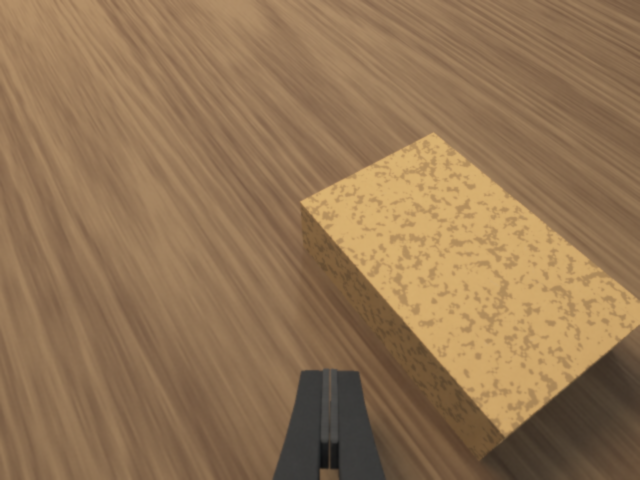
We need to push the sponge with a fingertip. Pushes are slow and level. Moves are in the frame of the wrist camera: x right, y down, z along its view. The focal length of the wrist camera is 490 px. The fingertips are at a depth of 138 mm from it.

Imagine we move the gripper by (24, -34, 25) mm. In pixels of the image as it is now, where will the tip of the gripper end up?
(399, 255)

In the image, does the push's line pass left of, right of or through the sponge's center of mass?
Left of it

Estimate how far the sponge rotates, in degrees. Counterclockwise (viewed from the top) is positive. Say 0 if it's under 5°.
-22
